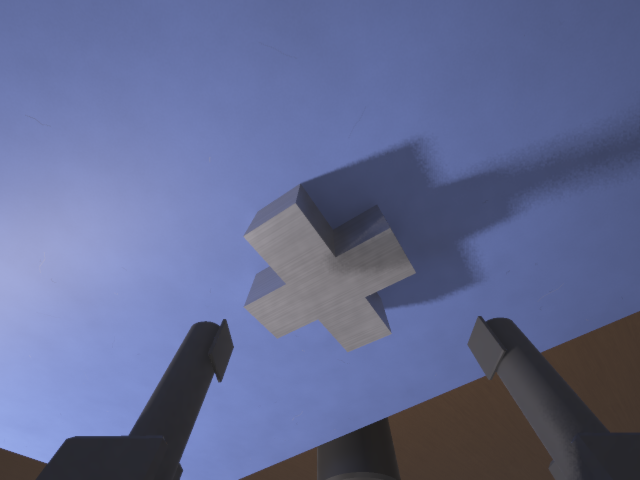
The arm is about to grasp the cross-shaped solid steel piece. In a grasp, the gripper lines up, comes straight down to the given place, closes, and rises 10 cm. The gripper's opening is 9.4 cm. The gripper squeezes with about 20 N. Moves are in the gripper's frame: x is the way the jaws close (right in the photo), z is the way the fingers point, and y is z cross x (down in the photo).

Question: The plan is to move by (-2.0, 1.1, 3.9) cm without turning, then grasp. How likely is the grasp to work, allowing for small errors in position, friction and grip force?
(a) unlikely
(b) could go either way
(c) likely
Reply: c

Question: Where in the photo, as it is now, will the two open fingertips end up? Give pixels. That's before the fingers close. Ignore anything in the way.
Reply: (219, 290) and (391, 288)

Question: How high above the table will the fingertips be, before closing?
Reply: 1.6 cm
